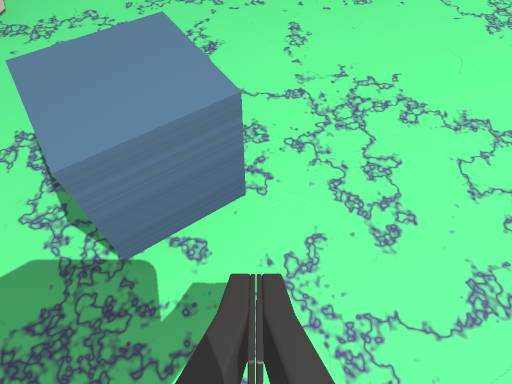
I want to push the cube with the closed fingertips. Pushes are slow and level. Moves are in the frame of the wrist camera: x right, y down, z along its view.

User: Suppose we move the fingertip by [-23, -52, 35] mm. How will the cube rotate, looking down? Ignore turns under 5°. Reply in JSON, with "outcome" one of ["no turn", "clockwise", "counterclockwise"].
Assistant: {"outcome": "counterclockwise"}
